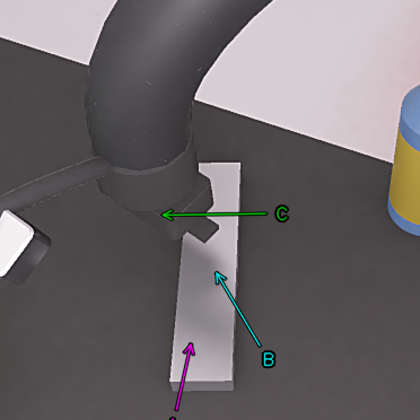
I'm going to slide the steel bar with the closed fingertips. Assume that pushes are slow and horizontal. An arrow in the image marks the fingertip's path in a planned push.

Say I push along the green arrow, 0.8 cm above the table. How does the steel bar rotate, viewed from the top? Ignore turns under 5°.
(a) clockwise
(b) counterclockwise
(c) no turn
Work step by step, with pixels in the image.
The push goes from (265, 213) to (162, 215).
In the image, it goes mostly left.
The center of mass is at (209, 267).
The push's line passes above the center of mass.
Pushing left, above the center of mass, turns it counterclockwise.
Answer: b
